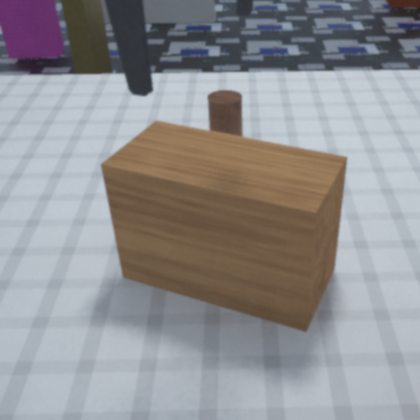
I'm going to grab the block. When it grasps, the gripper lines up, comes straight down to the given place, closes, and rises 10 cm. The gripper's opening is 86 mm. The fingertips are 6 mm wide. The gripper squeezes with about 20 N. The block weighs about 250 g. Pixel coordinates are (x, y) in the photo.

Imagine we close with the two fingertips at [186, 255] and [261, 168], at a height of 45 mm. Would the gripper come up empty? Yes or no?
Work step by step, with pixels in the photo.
Way in: clear.
The fingers overlap it by 27 mm from their tips.
Width at the pads: 51 mm
Once gripped, the pads press on it head-on.
Weight: about 250 g
Center of mass: [227, 221], 2 mm horizontally from the middle of where it's gripped
The pads can hold that.
Answer: No
